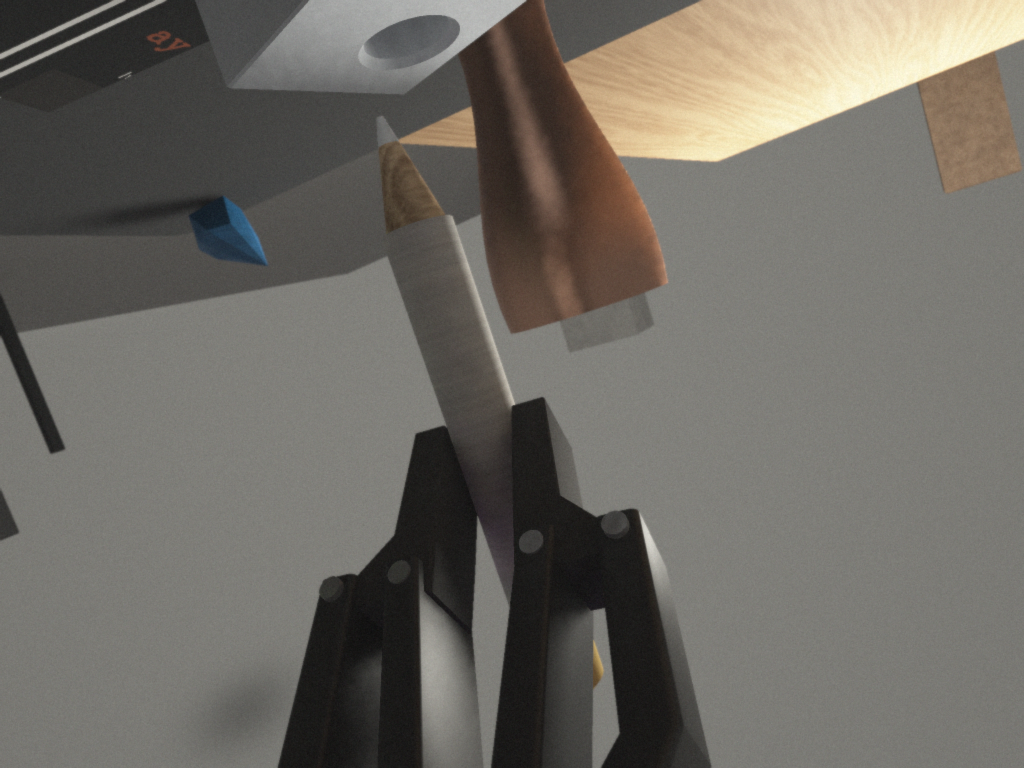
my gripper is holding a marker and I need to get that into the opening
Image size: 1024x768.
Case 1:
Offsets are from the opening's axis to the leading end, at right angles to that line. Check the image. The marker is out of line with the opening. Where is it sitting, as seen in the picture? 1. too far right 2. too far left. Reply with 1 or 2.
2
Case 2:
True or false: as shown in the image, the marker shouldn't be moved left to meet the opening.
True
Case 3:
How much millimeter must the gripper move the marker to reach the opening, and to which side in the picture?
11.1 mm to the right
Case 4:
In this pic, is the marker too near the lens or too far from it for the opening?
Too far
